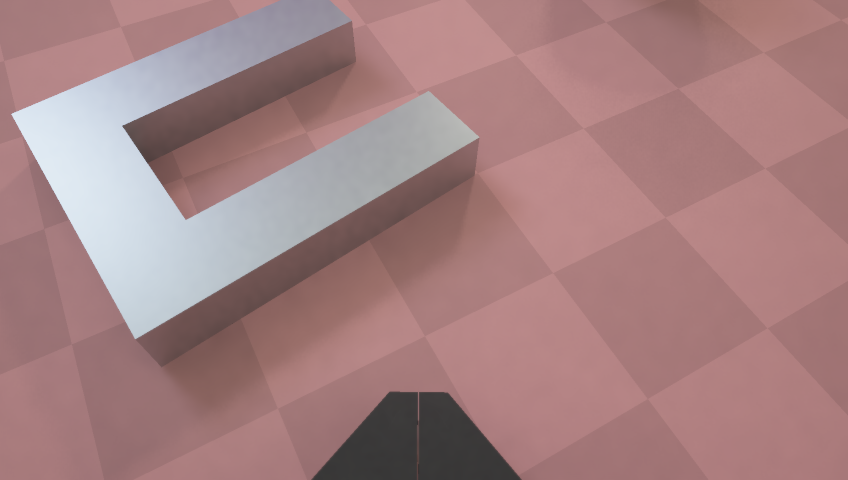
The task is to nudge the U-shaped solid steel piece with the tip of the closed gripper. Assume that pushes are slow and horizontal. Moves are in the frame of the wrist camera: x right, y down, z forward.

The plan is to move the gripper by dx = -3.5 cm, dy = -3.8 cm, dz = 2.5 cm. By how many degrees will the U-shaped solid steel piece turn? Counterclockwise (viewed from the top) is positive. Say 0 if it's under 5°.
0

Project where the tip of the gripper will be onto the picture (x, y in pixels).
(282, 226)

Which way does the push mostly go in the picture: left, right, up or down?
up

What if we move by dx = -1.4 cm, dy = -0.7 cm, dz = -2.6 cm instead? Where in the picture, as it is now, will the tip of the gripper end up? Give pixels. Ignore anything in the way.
(336, 402)

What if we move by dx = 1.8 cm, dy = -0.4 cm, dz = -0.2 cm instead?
(504, 384)

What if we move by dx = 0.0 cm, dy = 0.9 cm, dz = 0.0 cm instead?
(418, 441)

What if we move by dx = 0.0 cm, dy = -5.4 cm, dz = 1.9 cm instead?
(419, 161)
